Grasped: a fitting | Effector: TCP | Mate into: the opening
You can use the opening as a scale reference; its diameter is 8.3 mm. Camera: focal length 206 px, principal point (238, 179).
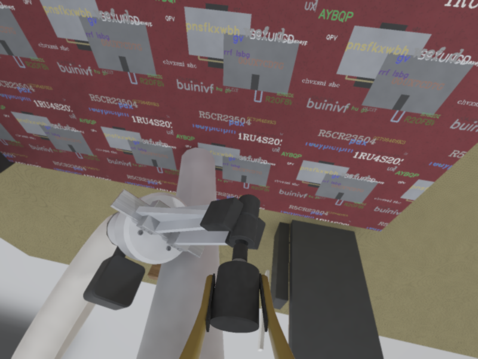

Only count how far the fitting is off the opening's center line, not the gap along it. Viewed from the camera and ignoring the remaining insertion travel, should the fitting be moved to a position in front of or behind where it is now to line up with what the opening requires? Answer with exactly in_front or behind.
behind

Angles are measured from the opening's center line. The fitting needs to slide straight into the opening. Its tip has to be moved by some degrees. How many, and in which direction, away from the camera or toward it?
6.6 degrees, toward the camera.

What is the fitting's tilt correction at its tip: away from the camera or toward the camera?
The tip needs 6.6° toward the camera.

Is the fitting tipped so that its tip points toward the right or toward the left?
Its tip points toward the left.
